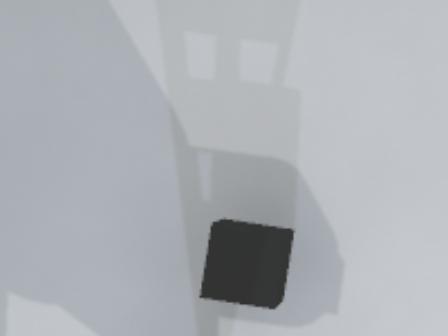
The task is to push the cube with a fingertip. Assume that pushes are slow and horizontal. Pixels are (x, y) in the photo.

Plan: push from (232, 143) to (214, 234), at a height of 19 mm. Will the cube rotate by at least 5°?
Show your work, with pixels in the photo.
In the photo, it goes mostly down.
The center of mass is at (248, 262).
The push's line passes left of the center of mass.
Pushing down, left of the center of mass, turns it counterclockwise.
Answer: Yes.
